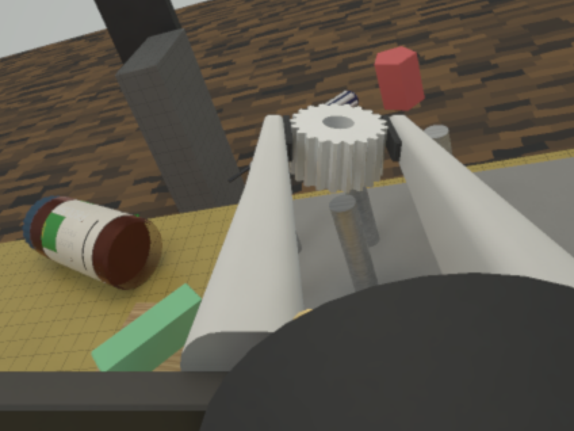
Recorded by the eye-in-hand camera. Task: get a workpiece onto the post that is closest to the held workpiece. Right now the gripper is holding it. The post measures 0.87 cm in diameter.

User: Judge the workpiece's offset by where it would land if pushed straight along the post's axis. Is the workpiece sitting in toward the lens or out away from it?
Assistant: out
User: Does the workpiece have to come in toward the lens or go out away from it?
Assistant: in
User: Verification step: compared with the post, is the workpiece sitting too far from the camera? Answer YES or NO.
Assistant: YES
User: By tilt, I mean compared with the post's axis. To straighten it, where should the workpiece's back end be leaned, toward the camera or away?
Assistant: It should be leaned toward the camera.
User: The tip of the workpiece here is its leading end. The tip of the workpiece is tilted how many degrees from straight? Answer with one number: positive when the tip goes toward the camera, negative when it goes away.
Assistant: +2°
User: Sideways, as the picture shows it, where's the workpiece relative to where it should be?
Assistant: Too far right
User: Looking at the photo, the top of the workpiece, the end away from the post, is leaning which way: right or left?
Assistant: right
